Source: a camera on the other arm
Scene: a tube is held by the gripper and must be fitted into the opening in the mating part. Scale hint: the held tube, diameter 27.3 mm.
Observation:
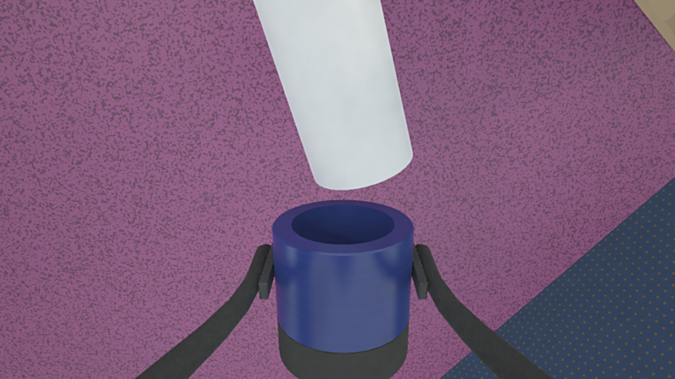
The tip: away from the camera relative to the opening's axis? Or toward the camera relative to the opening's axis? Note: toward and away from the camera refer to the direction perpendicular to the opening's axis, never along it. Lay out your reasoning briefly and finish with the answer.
Tip at [362, 163], opening at [342, 222]
Gap along the axis ≈ 15.9 mm
Pushed straight in, it lands at [361, 218]
Its miss has a component of 4.5 px away from the camera
Scale that way ≈ 1.36 px/mm
Offset = 4.5 / 1.36 = 3.3 mm
=> Away
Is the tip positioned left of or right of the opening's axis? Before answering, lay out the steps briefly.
Tip at [362, 163], opening at [342, 222]
Gap along the axis ≈ 15.9 mm
Pushed straight in, it lands at [361, 218]
Its miss has a component of 18.9 px right
Scale that way ≈ 3.6 px/mm
Offset = 18.9 / 3.6 = 5.2 mm
=> Right
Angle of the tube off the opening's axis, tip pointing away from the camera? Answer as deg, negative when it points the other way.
+11
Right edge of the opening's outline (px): [394, 222]
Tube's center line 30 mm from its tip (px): [331, 52]
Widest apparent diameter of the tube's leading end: 101 px
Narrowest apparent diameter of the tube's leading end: 42 px
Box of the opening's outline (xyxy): [291, 204, 394, 244]
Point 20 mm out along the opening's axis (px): [342, 151]
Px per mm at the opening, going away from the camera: 1.4
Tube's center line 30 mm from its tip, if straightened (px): [363, 46]
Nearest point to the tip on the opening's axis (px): [342, 166]
